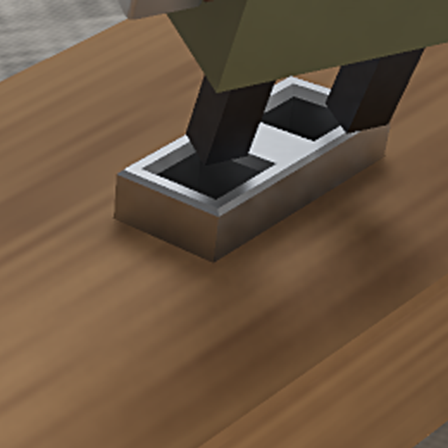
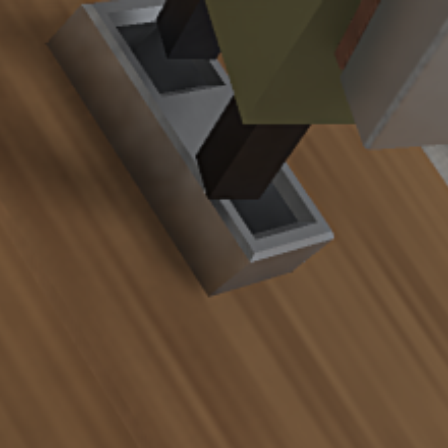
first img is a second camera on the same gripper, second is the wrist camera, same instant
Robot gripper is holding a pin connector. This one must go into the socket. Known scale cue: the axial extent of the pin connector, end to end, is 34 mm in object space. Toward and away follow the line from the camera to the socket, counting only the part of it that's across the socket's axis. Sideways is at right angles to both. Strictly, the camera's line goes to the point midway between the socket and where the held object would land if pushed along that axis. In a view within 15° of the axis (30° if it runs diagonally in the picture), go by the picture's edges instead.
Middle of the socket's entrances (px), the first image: (256, 138)
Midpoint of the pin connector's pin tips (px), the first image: (286, 129)
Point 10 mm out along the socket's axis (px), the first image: (272, 19)
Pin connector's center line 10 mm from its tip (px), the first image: (326, 29)
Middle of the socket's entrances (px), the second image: (212, 117)
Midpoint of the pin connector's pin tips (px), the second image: (205, 106)
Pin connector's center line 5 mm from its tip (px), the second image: (237, 55)
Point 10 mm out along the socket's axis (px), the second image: (317, 18)
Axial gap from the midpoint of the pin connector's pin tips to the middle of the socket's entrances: 1.6 mm
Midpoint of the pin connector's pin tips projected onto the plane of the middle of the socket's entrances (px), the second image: (189, 122)
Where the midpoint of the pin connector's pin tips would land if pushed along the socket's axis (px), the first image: (284, 148)
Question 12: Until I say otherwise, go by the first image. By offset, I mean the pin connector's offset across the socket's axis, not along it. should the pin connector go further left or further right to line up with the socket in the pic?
further left
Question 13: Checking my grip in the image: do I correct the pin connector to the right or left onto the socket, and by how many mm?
Left, 2.2 mm
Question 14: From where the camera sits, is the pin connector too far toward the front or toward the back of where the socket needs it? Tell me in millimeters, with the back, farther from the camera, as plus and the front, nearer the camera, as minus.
-1.4 mm
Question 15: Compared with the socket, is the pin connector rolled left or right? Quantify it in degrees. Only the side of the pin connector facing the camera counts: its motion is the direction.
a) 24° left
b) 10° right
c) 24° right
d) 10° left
a
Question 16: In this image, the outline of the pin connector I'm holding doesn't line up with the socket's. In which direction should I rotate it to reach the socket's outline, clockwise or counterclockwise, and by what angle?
Counterclockwise, 24°.
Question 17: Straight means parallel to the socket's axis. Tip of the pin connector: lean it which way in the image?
Right
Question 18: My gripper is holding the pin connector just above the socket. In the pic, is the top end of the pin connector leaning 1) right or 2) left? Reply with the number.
1
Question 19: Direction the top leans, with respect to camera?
Toward the camera.
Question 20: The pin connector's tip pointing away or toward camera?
away
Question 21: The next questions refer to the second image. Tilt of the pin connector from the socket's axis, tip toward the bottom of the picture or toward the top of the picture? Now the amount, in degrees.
Down, 12°
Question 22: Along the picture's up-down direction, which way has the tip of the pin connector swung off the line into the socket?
Downward
